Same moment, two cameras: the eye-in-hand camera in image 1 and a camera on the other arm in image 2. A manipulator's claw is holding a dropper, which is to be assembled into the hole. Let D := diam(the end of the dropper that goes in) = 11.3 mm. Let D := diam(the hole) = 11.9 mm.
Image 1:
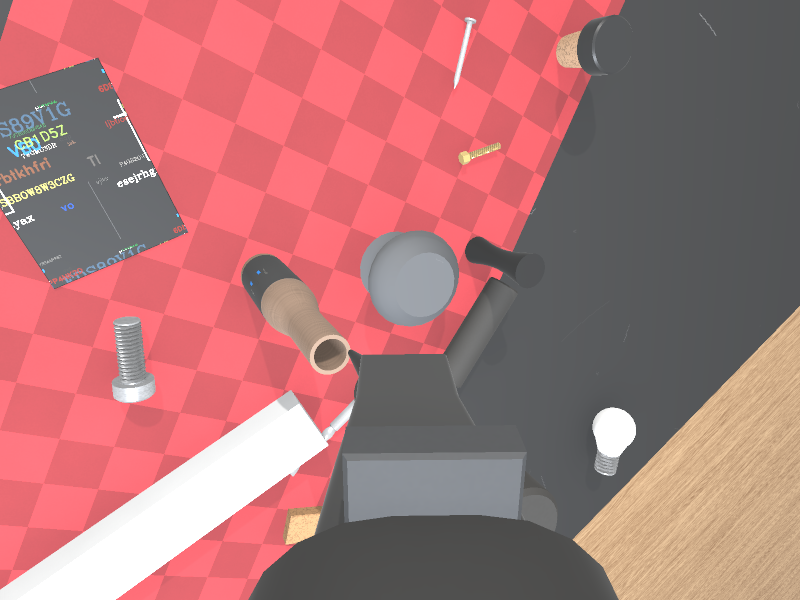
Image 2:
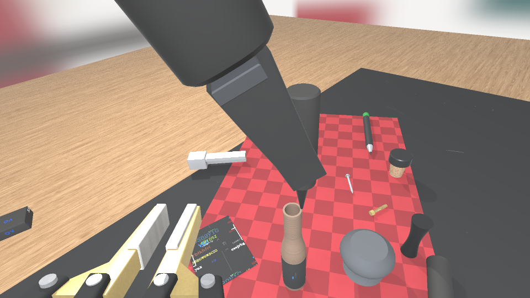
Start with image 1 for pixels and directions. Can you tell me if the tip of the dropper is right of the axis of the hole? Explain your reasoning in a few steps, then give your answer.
Tip at (350, 352), hole at (330, 354)
Gap along the axis ≈ 0.2 mm
Pushed straight in, it lands at (350, 352)
Its miss has a component of 20.5 px right
Scale that way ≈ 2.75 px/mm
Offset = 20.5 / 2.75 = 7.5 mm
Answer: Yes
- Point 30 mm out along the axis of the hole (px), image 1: (361, 392)
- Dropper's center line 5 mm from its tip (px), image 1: (355, 357)
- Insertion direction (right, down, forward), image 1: [-0.42, -0.29, 0.86]
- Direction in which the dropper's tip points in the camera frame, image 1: [-0.42, -0.29, 0.86]
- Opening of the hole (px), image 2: (292, 209)
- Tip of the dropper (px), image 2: (301, 207)
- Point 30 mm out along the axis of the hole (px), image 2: (291, 182)
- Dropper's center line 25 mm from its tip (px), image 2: (301, 185)
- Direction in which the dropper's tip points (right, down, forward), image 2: [0.07, 0.79, 0.61]
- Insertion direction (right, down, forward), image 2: [0.08, 0.79, 0.61]
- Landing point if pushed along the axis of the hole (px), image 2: (301, 208)
